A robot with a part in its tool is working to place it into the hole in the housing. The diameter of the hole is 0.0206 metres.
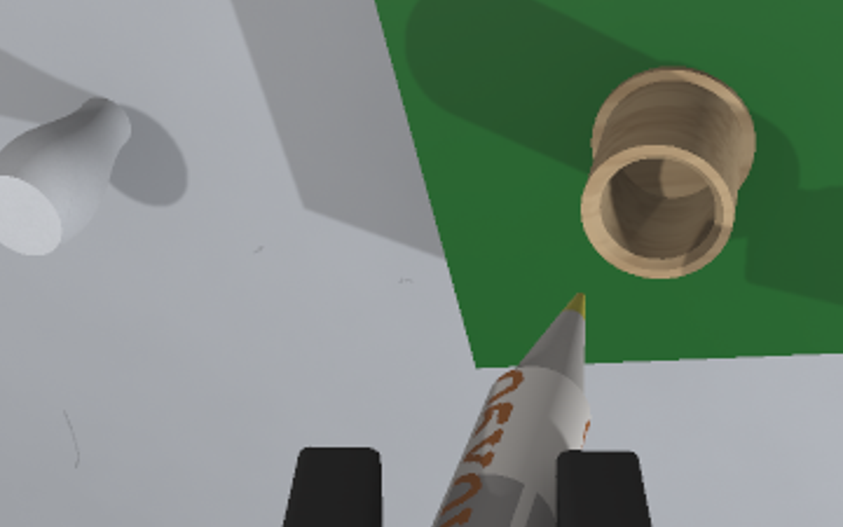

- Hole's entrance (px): (656, 214)
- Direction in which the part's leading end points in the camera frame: [0.25, -0.61, 0.75]

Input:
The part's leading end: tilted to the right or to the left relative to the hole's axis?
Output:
Right

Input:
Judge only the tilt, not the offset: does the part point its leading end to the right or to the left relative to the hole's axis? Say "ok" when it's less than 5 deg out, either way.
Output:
ok
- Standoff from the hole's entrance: 36.8 mm
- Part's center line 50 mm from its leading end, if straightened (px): (514, 524)
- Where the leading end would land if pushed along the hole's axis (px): (615, 176)

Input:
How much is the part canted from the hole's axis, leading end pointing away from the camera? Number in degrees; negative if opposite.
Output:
4

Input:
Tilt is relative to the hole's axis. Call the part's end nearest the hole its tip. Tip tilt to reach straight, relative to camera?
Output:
4° toward the camera.
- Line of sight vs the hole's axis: 32 deg

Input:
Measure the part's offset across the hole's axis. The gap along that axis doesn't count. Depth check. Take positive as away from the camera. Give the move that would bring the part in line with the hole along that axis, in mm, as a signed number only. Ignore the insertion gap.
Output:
+5.4

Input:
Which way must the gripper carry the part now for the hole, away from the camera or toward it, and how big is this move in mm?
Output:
Away from the camera, 5.4 mm.
